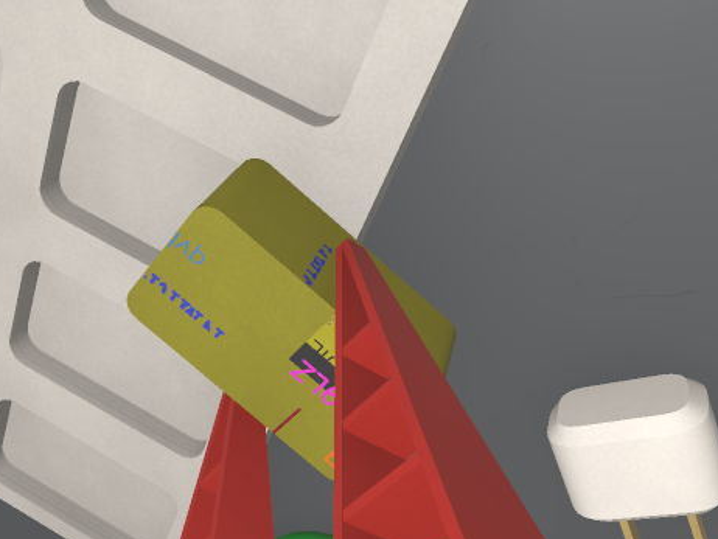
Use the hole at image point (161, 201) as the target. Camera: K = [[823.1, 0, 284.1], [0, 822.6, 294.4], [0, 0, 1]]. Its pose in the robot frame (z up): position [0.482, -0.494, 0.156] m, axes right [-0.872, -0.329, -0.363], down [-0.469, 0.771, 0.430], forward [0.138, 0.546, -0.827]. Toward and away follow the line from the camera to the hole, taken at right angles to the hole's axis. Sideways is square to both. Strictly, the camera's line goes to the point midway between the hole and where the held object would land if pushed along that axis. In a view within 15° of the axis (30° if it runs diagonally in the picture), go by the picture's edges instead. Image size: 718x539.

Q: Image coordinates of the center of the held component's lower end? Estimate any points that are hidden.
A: [314, 289]
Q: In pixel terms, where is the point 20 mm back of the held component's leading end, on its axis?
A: [284, 341]
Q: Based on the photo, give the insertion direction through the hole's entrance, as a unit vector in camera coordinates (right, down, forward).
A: [0.36, -0.43, 0.83]
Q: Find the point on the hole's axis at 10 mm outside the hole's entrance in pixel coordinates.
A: [137, 218]
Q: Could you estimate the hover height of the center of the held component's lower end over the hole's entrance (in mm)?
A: 3.5 mm
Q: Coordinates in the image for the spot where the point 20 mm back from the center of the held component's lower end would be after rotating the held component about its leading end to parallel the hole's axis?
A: [277, 336]
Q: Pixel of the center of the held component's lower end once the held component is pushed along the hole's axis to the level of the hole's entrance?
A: [320, 282]
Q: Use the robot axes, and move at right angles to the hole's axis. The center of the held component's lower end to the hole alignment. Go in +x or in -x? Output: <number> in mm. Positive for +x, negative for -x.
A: 37.9
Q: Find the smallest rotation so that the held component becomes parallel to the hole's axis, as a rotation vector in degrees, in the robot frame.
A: [0, 4, 0]
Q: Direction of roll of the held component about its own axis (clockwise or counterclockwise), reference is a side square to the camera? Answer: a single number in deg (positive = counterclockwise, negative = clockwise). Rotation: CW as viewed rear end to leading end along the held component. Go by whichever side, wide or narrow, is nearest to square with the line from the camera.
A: -12
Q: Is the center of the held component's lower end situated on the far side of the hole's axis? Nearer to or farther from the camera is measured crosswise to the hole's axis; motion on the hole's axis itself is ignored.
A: No
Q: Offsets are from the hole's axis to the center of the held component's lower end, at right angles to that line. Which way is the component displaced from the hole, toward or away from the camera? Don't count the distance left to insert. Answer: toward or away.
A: toward
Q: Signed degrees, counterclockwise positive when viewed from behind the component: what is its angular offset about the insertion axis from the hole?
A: -18
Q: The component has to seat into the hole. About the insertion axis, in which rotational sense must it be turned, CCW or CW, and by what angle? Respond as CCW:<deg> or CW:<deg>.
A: CCW:18
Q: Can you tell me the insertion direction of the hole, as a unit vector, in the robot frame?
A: [0.00, 0.00, -1.00]
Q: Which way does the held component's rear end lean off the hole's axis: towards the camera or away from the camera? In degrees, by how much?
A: Towards, 1°
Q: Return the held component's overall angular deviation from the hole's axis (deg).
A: 4°
